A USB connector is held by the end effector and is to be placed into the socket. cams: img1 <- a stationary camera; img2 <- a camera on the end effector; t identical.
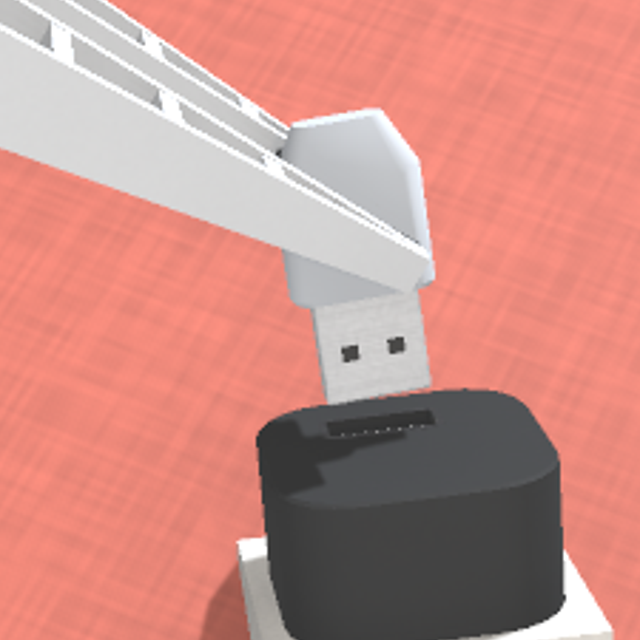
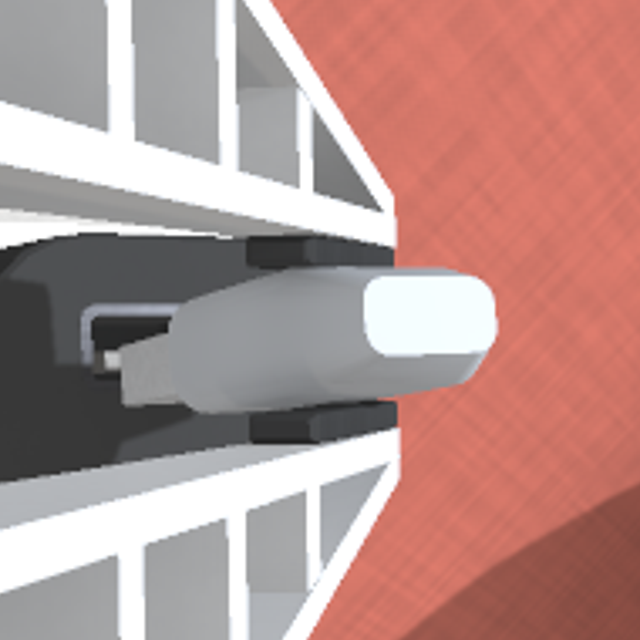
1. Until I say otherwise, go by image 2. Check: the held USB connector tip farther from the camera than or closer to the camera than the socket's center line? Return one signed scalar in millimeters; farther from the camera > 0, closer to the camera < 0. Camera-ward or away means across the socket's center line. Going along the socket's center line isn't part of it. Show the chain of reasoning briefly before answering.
Image 2: tip at [194, 373], socket at [166, 346]
Image 1: tip at [377, 392], socket at [381, 423]
Let g be the gap along the axis, d the offset away from image 2's camera, and s the offset downward in image 2
s ≈ 2.3 mm
In image 2 it looks 1.8 mm out along the axis: 0.49 g + 0.87 d - 0.02 s = 1.8
In image 1 it looks 3.6 mm out along the axis: 0.93 g + 0.07 d - 0.35 s = 3.6
Solving: g = 4.8 mm, d = -0.6 mm
=> -0.6

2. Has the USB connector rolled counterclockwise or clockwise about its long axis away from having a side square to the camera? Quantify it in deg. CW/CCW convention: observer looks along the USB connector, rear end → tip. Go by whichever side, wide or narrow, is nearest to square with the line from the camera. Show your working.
Across its tip, its midline runs from [192, 344] to [197, 402]
Square to the camera, that would run from [187, 345] to [202, 401]
So it's rolled about 11° clockwise
=> clockwise, 11 degrees

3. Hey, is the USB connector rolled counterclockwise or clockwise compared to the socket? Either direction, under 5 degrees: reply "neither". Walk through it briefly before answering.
Across its tip, its midline runs from [192, 344] to [197, 402]
Matched to the socket, that would run from [192, 344] to [197, 402]
So it's rolled about 0°
=> neither

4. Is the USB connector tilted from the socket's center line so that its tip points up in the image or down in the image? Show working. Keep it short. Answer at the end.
Tip at [194, 373]
30 mm back along its center line: [415, 319]
If it were straight, that would be at [440, 352]
The difference has a component of 35.4 px up in the image
At about 15.6 px/mm, that's 35.4 / 15.6 = 2.3 mm
Its rear end leans asin(2.3 / 30) = 4° that way, so its tip points down in the image
=> down

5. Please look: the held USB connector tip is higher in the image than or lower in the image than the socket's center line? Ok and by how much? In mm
lower, 2.3 mm

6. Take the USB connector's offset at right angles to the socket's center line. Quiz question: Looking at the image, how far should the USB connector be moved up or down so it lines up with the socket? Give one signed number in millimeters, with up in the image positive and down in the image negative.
+2.3 mm

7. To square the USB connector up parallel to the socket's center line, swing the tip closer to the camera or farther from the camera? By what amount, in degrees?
closer, 3 degrees

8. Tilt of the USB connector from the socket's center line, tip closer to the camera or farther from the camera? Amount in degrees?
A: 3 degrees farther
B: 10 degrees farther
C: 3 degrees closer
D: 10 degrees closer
A

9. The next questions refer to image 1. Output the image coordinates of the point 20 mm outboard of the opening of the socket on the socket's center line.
[368, 258]

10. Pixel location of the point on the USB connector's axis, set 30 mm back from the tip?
[339, 134]

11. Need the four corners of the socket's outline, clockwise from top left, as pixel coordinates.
[324, 422], [430, 409], [438, 424], [330, 437]

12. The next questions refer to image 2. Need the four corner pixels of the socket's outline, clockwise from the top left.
[90, 315], [234, 314], [237, 375], [93, 381]

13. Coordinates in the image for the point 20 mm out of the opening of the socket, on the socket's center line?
[312, 330]

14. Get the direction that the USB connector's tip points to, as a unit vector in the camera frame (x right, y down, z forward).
[-0.69, 0.13, 0.71]

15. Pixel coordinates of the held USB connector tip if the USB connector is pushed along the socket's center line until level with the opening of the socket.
[163, 376]

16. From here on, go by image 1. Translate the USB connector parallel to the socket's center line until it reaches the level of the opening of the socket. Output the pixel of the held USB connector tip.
[380, 430]
